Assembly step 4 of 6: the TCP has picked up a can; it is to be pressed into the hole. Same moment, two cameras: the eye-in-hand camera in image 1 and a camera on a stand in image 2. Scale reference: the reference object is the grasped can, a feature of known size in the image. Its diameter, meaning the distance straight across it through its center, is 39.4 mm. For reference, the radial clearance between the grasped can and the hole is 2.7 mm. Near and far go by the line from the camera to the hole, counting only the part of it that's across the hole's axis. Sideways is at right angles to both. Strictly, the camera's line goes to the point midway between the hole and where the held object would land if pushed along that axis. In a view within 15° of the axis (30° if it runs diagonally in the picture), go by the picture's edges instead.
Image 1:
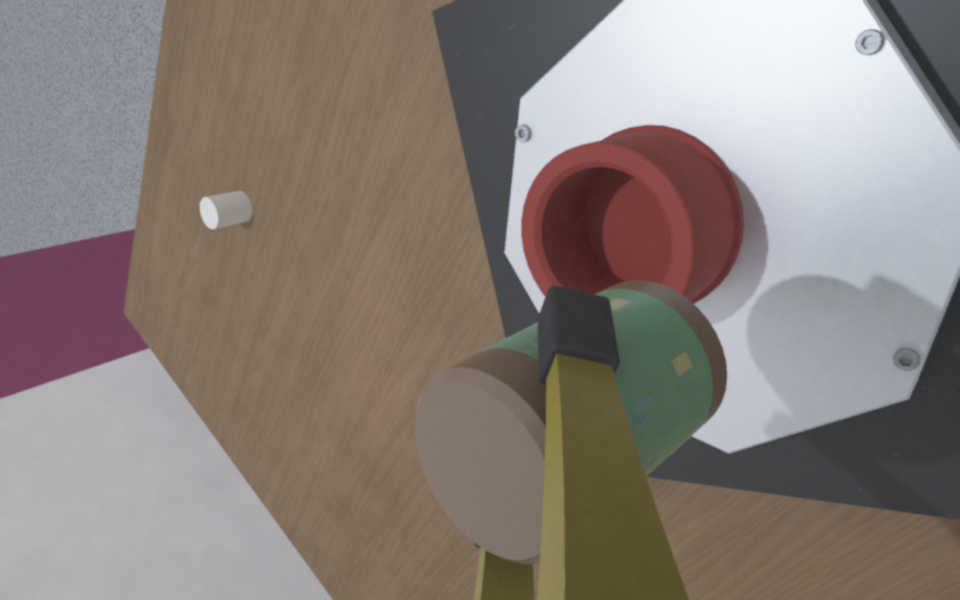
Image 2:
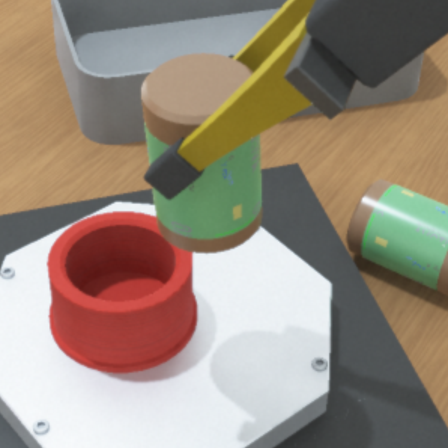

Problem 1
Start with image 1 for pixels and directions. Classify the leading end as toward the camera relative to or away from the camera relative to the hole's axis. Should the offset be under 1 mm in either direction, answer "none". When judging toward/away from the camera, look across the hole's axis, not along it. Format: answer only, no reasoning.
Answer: toward

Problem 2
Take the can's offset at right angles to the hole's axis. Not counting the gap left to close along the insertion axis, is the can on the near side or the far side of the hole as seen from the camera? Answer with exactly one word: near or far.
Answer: near

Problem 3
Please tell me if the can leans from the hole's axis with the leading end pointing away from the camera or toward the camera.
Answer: toward
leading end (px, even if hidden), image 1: (653, 355)
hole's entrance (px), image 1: (599, 242)
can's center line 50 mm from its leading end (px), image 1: (522, 443)
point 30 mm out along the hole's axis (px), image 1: (543, 266)
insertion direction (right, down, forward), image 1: [0.63, -0.28, 0.72]
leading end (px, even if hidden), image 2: (209, 220)
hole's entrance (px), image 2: (120, 258)
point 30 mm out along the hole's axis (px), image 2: (117, 201)
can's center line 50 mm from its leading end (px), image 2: (201, 112)
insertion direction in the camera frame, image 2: [-0.03, 0.74, 0.67]
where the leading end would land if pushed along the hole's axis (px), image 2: (208, 284)
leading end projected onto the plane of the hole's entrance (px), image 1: (707, 314)
